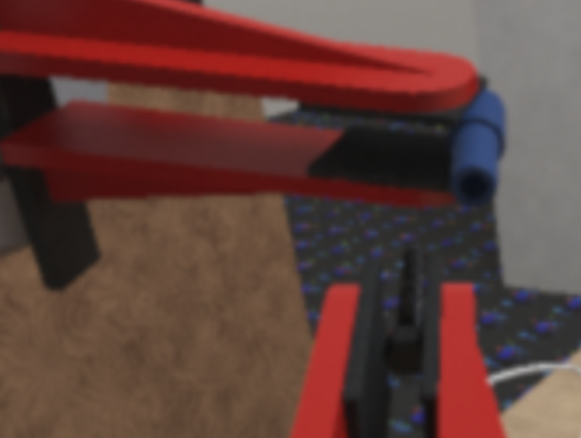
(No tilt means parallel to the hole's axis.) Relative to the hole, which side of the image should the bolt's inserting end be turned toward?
Right

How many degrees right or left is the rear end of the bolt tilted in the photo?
2° right.

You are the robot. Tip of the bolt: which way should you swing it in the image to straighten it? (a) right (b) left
a

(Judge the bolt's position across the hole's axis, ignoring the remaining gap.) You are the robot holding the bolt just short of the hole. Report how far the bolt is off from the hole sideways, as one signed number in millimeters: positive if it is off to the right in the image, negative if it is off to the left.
-9.1 mm

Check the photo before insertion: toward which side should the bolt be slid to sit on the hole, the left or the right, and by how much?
The right, 9.1 mm

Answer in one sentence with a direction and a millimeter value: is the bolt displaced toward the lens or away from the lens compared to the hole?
It is displaced 3.1 mm away from the lens.

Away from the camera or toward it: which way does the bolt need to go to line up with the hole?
toward
